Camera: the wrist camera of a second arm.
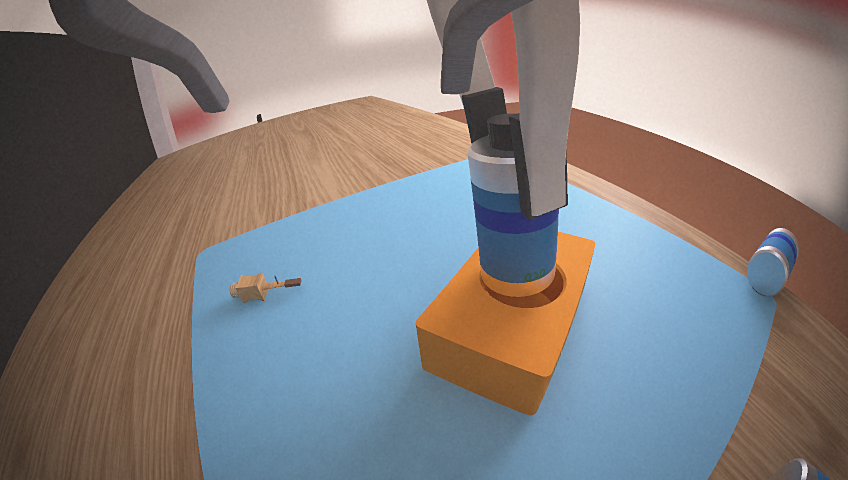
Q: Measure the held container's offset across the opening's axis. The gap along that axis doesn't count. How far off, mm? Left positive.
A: 3 mm

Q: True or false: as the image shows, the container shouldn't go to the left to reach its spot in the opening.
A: True

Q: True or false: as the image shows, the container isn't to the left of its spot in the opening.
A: False

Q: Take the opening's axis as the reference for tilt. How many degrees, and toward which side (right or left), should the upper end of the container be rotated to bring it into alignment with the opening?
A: 5° to the right

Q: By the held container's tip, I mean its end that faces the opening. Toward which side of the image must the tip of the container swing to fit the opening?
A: Left

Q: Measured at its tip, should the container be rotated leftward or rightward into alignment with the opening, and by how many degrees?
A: Leftward, 5°
